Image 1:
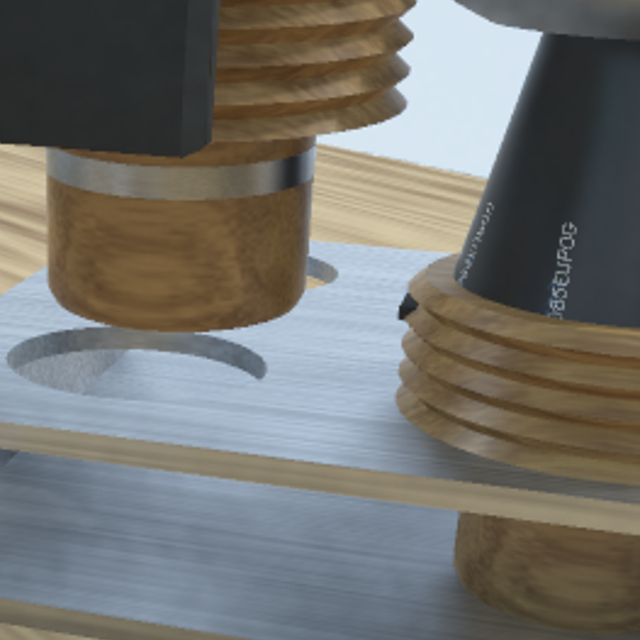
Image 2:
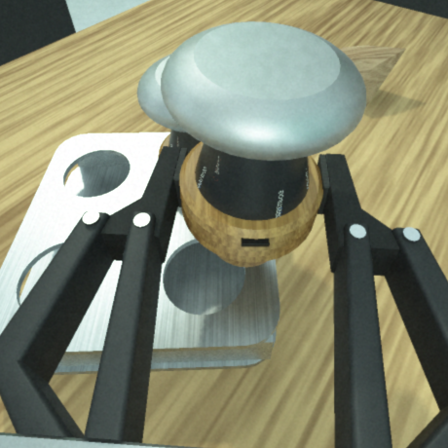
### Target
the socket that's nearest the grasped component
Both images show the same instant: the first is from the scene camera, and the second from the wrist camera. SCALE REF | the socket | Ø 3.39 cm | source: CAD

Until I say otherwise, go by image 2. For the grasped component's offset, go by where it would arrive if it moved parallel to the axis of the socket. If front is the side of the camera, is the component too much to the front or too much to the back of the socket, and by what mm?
Too much to the back, 8.0 mm.
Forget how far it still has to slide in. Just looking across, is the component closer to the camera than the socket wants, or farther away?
farther away
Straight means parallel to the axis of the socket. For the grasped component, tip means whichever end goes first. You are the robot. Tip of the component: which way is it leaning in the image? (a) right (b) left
b
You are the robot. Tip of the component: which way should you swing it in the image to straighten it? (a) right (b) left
a
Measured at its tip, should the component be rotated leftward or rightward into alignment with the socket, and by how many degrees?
Rightward, 3°
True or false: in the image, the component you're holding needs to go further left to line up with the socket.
True
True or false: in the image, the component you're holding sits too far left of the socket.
False
